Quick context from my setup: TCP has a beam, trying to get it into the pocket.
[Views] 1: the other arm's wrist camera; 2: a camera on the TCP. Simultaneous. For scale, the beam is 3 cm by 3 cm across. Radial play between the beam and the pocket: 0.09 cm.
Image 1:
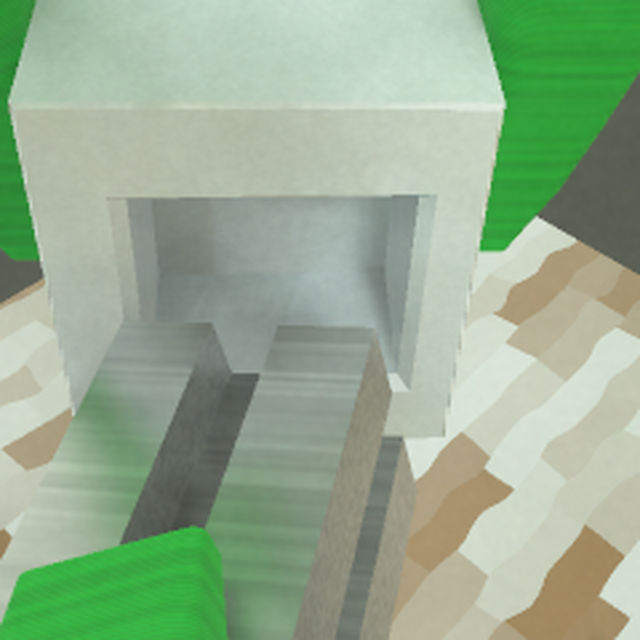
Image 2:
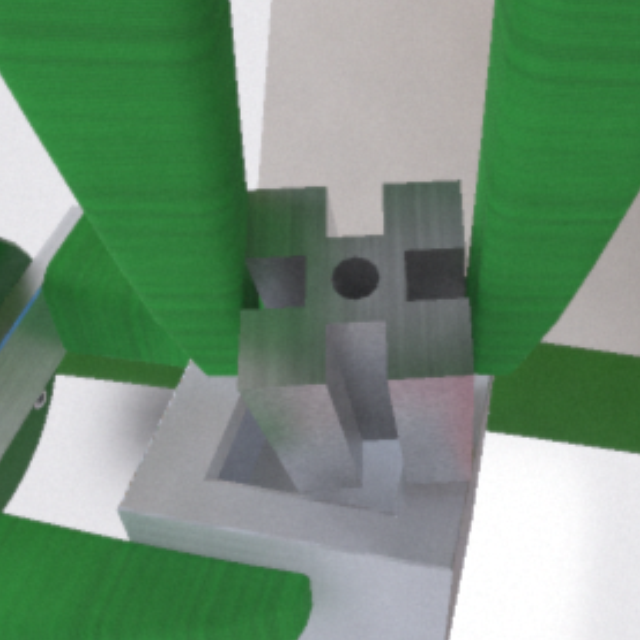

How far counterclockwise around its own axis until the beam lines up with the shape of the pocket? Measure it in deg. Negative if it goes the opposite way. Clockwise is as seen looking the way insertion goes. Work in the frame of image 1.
-14
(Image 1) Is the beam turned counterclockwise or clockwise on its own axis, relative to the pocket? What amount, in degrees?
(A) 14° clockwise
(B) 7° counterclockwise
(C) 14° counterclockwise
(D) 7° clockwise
C
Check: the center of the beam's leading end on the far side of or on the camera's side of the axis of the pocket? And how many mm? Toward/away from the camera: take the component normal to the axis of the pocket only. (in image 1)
10.7 mm to the far side
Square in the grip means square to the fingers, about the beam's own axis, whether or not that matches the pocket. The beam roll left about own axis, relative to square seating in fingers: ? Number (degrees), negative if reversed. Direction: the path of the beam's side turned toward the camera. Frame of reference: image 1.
+1
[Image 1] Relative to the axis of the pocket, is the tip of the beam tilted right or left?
Right
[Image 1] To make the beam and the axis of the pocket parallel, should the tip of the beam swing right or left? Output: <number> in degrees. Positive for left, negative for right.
+16
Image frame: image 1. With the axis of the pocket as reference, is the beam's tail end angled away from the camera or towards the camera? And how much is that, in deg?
1° towards
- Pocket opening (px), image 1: x=275, y=305
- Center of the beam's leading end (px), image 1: x=276, y=410
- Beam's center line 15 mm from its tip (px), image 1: x=239, y=520
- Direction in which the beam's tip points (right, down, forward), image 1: [0.18, -0.63, 0.75]
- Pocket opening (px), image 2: x=327, y=418
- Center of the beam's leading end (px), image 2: x=383, y=405
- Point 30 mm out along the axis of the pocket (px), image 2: x=319, y=313
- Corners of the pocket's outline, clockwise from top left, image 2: x=272, y=340, x=427, y=368, x=391, y=506, x=215, y=474
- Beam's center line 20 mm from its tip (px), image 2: x=374, y=363
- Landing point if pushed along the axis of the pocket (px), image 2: x=383, y=427
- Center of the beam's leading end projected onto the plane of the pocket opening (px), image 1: x=275, y=362
